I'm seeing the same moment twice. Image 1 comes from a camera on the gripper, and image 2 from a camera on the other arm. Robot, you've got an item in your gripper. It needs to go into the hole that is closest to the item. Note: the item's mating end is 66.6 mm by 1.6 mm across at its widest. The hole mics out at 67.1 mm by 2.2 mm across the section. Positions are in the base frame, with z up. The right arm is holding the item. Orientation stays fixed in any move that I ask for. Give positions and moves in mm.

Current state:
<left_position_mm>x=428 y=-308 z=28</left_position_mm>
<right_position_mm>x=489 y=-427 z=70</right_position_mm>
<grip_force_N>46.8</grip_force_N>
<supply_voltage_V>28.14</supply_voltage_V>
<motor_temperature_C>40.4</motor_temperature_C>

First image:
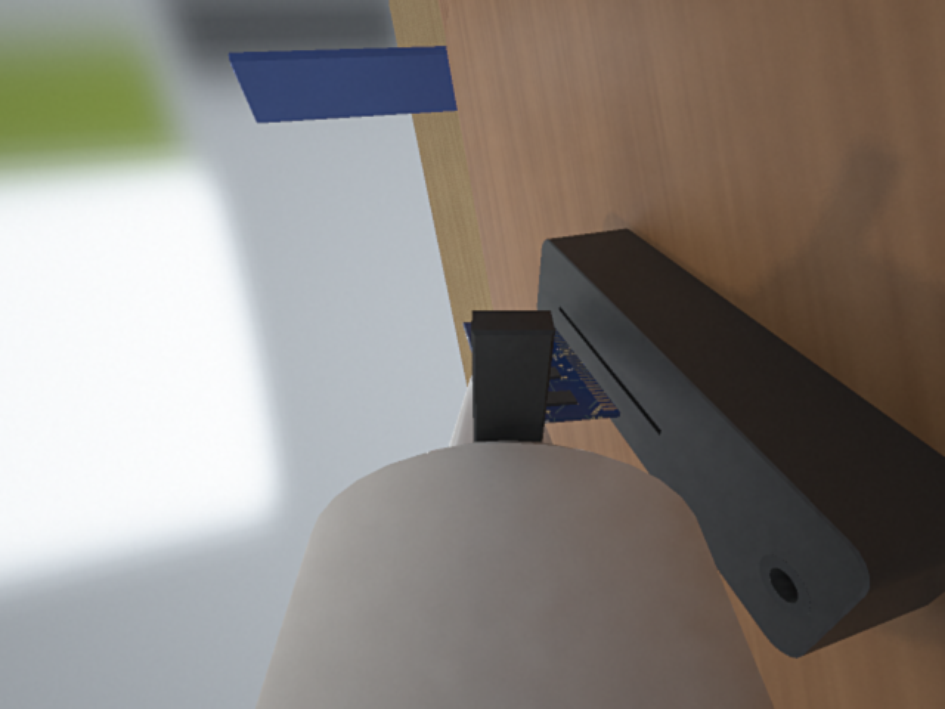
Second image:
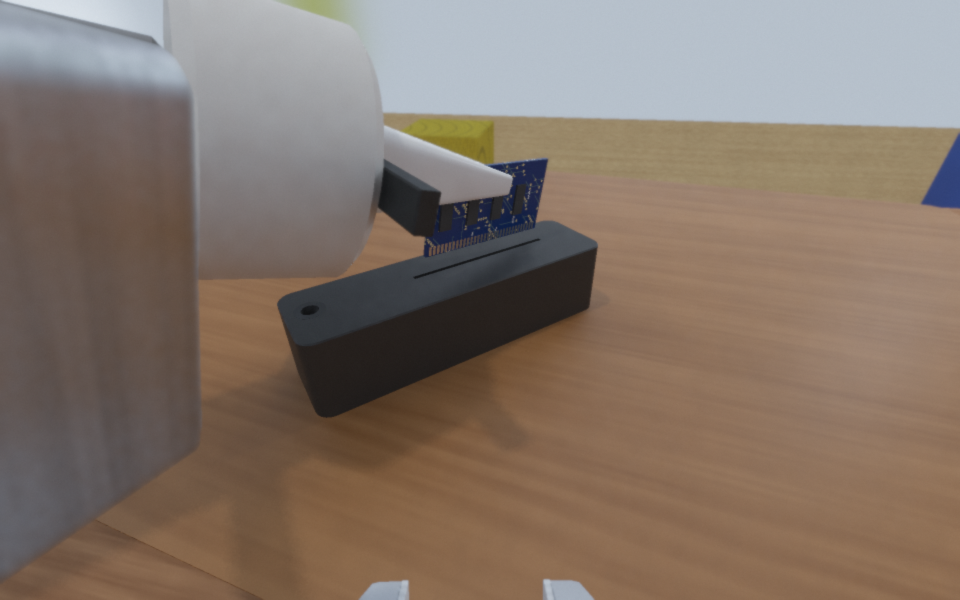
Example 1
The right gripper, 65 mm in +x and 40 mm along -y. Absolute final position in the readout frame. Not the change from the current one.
x=554 y=-467 z=70

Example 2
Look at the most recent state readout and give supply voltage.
28.14 V

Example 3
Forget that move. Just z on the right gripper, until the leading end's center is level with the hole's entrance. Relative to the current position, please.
x=0 y=0 z=-9
